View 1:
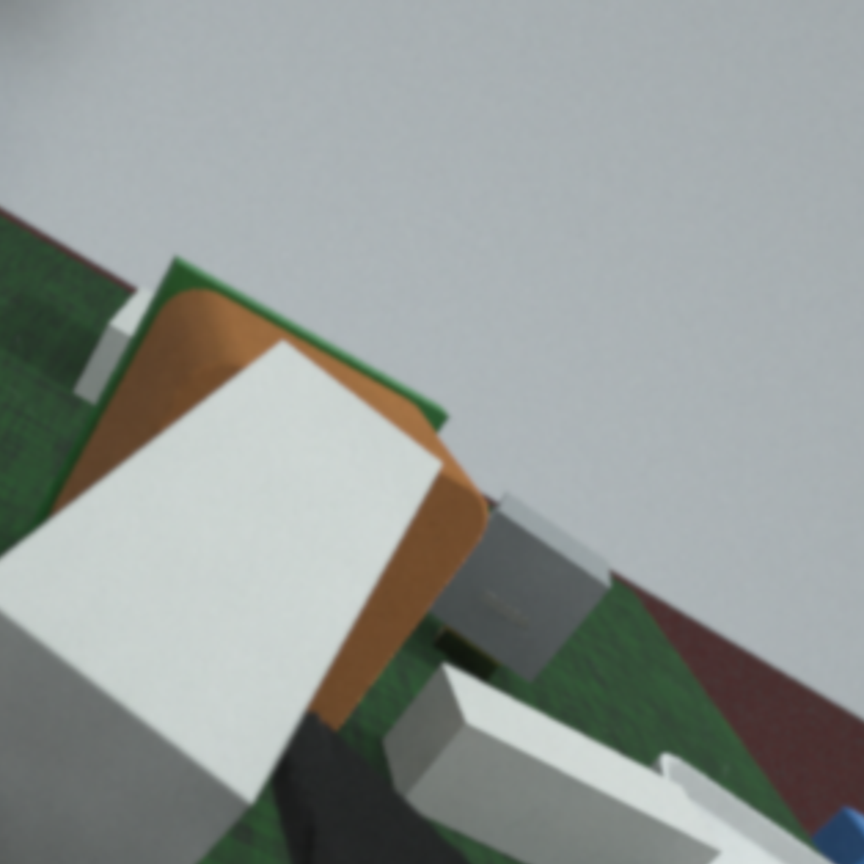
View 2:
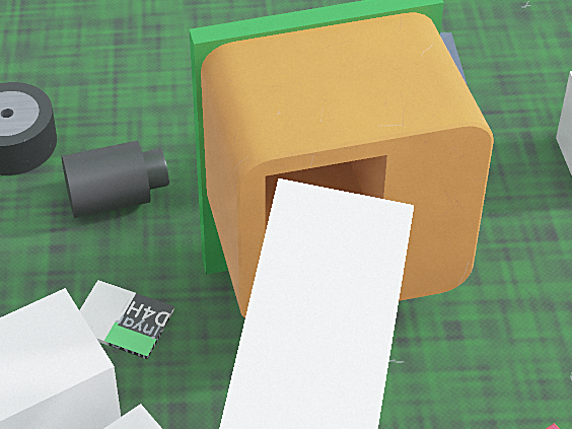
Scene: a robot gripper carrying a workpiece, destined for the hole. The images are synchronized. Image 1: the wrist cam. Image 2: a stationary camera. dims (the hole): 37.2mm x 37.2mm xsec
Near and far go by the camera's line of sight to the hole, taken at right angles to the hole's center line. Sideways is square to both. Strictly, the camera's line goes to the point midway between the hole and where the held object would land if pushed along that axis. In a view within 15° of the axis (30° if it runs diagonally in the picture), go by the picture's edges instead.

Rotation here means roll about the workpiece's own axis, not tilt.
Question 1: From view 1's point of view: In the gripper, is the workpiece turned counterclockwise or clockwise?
Clockwise

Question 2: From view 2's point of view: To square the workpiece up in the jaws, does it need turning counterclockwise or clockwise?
Counterclockwise

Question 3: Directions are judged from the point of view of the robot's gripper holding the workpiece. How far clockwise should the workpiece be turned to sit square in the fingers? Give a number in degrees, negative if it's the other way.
-32
